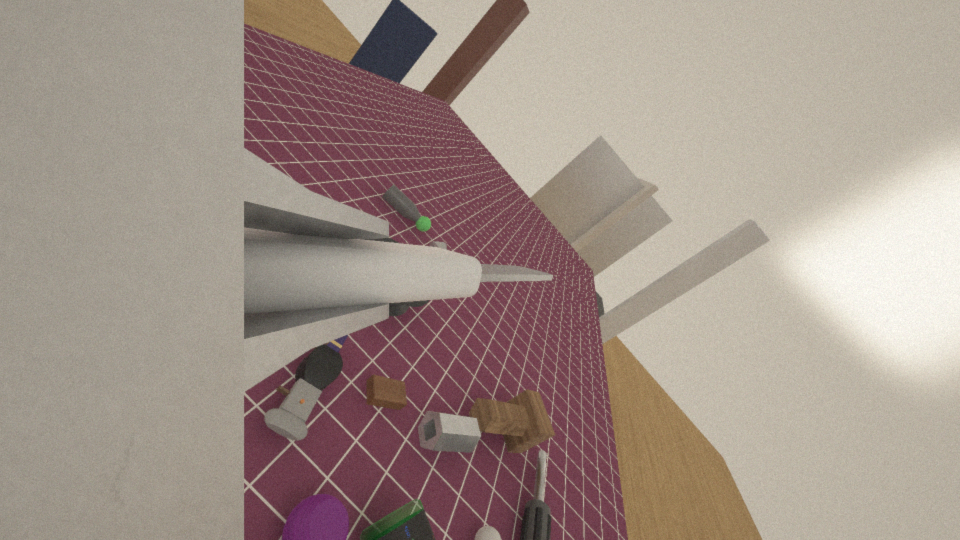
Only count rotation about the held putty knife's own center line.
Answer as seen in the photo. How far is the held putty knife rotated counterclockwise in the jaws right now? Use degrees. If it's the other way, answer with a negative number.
-13
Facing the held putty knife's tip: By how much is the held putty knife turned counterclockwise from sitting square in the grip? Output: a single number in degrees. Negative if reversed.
+13
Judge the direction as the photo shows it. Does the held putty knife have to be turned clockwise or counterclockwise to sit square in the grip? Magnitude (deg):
counterclockwise, 13 degrees
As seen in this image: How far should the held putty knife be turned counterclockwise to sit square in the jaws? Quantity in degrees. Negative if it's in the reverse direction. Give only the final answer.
+13
